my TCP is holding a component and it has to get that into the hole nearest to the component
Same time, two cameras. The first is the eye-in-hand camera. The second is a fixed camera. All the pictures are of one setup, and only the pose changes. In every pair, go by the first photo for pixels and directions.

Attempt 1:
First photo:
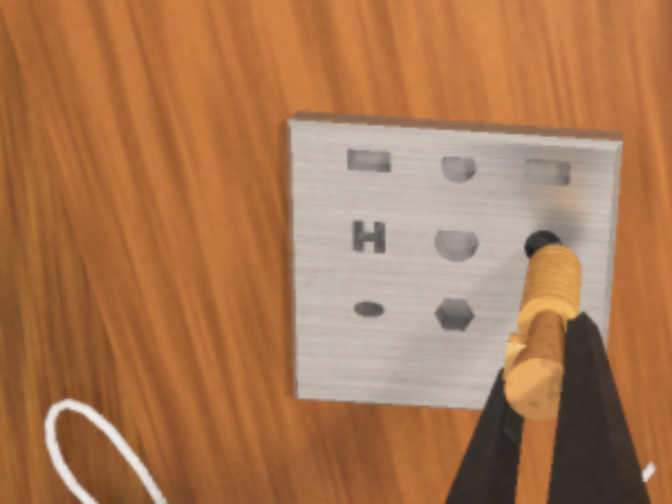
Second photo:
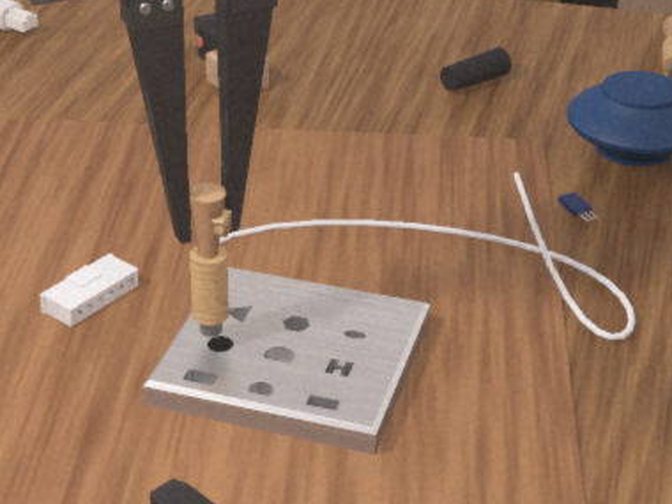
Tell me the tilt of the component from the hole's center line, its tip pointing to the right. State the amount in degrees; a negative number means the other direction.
0
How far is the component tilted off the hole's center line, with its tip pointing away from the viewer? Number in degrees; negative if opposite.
0

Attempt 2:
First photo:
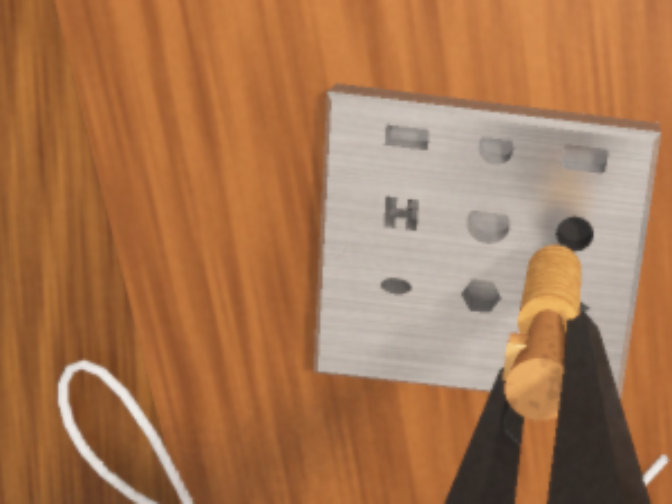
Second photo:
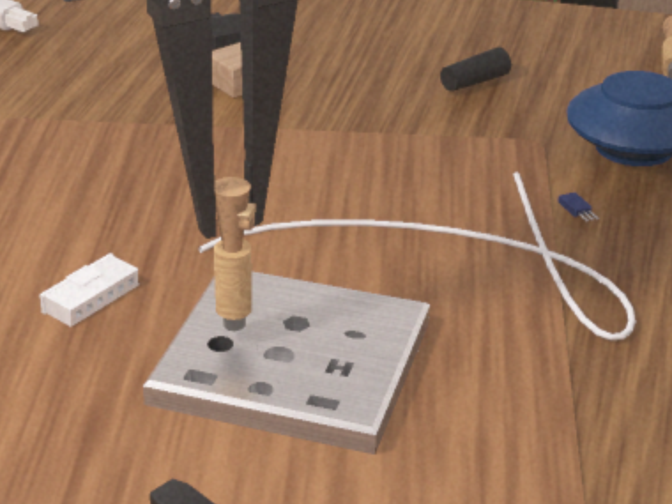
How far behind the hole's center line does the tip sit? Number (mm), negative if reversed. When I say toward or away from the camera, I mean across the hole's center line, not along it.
4.3
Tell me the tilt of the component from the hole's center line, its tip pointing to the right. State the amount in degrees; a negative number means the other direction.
0
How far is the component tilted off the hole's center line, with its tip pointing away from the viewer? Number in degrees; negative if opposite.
0

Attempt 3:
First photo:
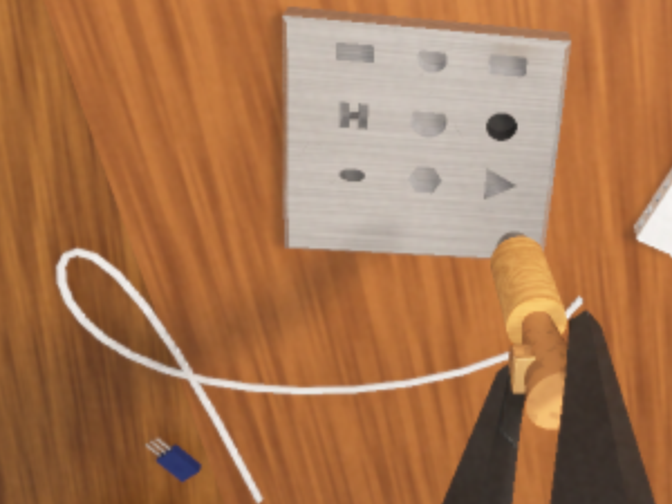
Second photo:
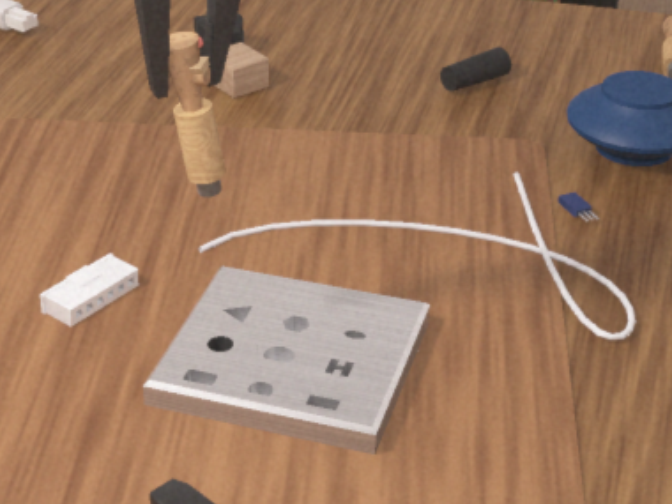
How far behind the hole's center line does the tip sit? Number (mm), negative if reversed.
2.6
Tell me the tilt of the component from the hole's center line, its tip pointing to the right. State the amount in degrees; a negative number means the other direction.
-8
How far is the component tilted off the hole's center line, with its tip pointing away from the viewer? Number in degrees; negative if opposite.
3
